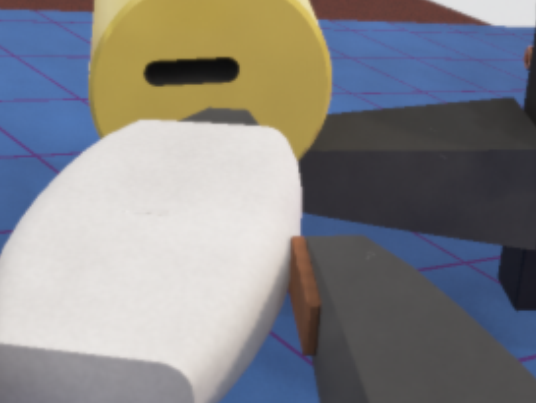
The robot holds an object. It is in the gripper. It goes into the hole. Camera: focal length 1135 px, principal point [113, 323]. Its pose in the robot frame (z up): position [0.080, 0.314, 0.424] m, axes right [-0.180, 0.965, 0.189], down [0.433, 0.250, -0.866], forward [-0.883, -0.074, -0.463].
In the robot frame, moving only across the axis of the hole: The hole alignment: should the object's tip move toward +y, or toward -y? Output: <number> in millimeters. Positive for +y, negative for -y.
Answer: -4.1

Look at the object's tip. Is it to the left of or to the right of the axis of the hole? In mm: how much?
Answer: right, 4.6 mm

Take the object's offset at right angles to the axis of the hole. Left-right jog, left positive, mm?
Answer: 4.6 mm

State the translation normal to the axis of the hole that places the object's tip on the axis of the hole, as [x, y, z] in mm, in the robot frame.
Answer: [0.6, -4.1, -2.0]

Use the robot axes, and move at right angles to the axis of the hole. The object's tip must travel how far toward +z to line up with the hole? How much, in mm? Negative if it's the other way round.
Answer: -2.0

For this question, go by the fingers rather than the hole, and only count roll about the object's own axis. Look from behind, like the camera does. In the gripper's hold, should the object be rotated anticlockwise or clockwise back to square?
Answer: It should be rotated clockwise by 3 degrees.

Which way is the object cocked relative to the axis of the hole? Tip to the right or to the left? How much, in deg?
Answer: right, 16°

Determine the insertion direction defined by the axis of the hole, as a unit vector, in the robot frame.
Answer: [-0.98, -0.19, 0.10]

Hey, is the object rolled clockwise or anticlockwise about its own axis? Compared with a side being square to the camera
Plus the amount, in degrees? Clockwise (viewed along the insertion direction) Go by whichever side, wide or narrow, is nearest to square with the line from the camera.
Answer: anticlockwise, 27°

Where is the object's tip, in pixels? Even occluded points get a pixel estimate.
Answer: [227, 112]

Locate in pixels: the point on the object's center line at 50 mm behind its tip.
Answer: [136, 284]

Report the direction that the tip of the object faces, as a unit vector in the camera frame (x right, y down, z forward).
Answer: [0.29, -0.54, 0.79]

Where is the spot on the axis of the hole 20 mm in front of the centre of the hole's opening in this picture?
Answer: [197, 120]

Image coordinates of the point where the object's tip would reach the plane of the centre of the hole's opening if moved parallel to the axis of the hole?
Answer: [219, 65]

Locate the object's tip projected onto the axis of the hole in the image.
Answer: [197, 119]

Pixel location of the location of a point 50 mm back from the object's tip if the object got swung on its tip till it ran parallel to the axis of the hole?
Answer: [259, 288]
